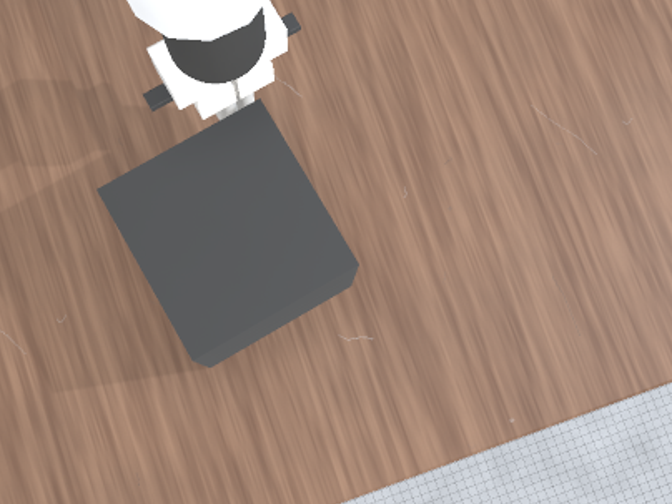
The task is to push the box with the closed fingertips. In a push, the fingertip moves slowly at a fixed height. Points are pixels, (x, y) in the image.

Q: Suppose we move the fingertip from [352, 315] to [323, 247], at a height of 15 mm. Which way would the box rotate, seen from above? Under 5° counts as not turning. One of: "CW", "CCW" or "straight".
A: CCW
